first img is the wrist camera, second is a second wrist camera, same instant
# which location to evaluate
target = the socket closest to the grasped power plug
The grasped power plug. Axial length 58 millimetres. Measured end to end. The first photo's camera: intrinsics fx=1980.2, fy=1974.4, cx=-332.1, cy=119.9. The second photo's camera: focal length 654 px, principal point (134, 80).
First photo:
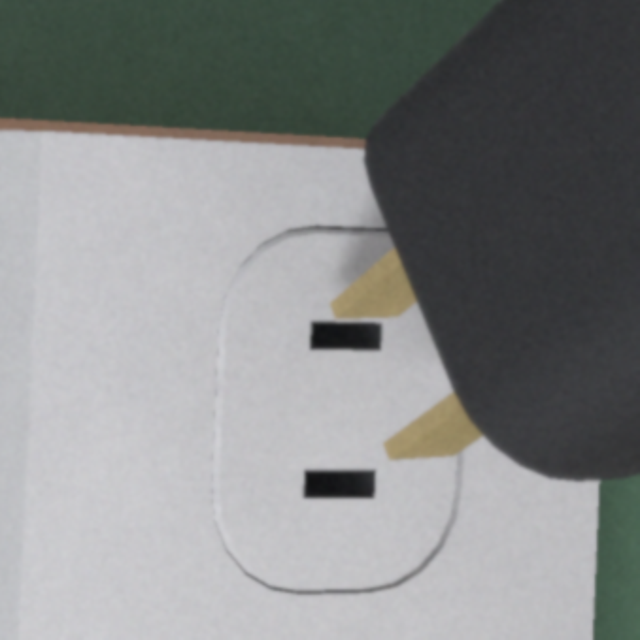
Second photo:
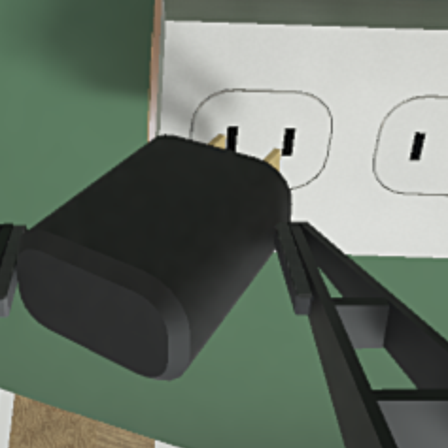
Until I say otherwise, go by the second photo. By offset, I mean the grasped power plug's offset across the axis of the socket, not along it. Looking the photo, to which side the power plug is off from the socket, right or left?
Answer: Left
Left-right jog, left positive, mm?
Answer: -3 mm
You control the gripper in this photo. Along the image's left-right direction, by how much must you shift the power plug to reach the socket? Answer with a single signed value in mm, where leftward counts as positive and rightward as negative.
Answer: -3 mm
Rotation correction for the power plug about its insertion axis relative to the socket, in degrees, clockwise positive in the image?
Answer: +3
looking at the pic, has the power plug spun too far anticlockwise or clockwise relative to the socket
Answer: anticlockwise
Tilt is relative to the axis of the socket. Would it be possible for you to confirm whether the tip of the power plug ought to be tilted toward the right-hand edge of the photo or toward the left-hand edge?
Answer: It ought to be tilted toward the left-hand edge.
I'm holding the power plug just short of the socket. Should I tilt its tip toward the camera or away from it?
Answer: Toward the camera.
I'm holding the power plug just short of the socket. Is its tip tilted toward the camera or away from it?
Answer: Away from the camera.
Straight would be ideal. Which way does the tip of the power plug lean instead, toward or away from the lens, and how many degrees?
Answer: Away from the lens, 12°
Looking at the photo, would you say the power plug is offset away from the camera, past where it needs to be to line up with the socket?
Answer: No
